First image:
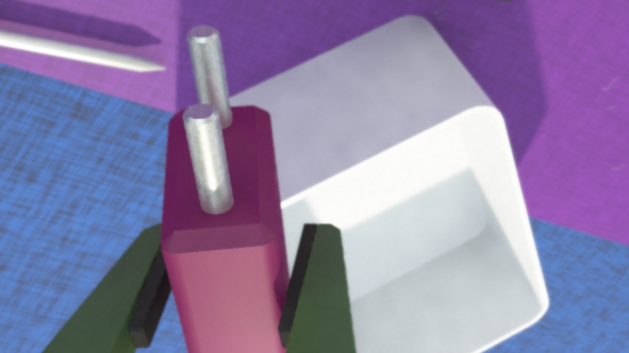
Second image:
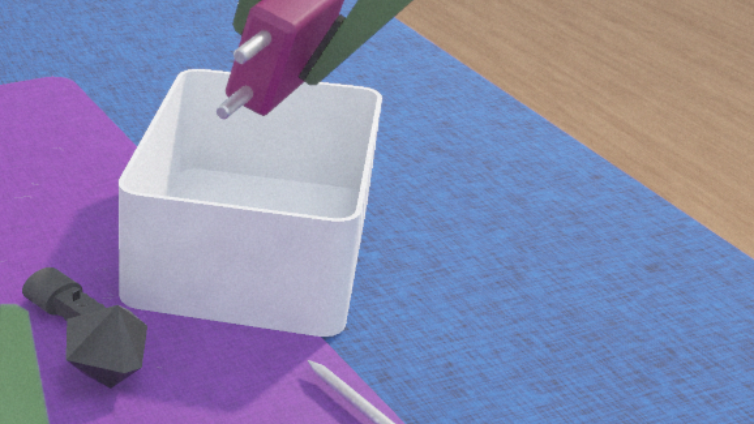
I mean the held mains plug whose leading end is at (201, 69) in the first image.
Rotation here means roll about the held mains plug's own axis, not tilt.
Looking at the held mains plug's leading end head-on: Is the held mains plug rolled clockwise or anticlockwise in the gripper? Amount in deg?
12° anticlockwise

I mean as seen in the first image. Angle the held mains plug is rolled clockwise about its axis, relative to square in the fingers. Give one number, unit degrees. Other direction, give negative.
-12
